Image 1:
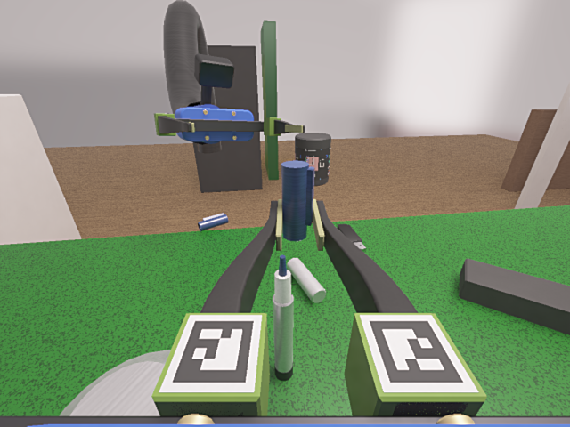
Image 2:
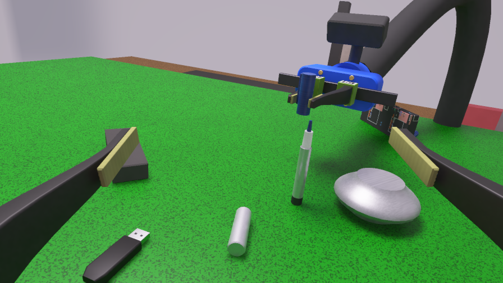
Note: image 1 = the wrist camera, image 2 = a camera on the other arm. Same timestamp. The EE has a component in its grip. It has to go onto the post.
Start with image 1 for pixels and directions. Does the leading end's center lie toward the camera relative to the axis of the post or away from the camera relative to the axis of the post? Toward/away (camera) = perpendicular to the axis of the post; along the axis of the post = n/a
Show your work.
Image 1: leading end at (294,235), post at (282,256)
Image 2: leading end at (302,113), post at (310,120)
Let g be the gap along the axis, d the offset away from image 1's camera, and s the offset to the right in image 1
s ≈ 5.7 mm
In image 1 it looks 9.9 mm out along the axis: 0.81 g + 0.59 d - 0.02 s = 9.9
In image 2 it looks 4.9 mm out along the axis: 0.96 g - 0.27 d + 0.09 s = 4.9
Solving: g = 6.7 mm, d = 7.7 mm
Answer: away

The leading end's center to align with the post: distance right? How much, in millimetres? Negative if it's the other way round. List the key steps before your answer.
Leading end at (294,235), post at (282,256)
Gap along the axis ≈ 6.8 mm
Pushed straight on, it lands at (294,247)
Its miss has a component of 12.0 px right
Scale that way ≈ 2.11 px/mm
Offset = 12.0 / 2.11 = 5.7 mm
Answer: -5.7

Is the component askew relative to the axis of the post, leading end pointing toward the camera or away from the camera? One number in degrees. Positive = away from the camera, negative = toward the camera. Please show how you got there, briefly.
Leading end at (294,235)
30 mm back along its center line: (295,174)
If it were straight, that would be at (295,175)
The difference has a component of 0.5 px away from the camera
At about 0.75 px/mm, that's 0.5 / 0.75 = 0.7 mm
Its tail end leans asin(0.7 / 30) = 1° that way, so its leading end points toward the camera
Answer: -1
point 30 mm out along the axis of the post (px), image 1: (281,196)
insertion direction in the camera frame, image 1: [0.00, 0.89, 0.45]
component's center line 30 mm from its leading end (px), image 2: (308,79)
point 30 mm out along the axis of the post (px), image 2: (316,87)
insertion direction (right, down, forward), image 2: [-0.09, 0.92, 0.38]
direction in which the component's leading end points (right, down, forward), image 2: [-0.09, 0.91, 0.39]
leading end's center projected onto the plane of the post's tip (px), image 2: (301,120)

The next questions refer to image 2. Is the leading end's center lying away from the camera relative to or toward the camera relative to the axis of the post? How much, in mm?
toward, 5.3 mm
